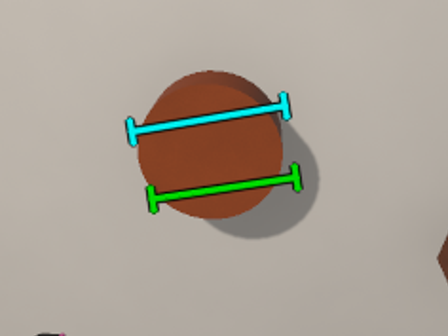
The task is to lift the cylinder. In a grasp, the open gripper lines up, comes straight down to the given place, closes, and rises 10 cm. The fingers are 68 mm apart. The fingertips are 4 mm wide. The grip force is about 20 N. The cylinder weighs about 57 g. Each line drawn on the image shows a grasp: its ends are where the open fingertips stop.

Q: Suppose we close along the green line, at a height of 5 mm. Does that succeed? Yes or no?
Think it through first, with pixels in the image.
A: Open fingertips: (152, 199) and (296, 177)
Way in: clear.
The fingers overlap it by 17 mm from their tips.
They meet a corner or a slope.
That's too steep for friction to hold.
Answer: No
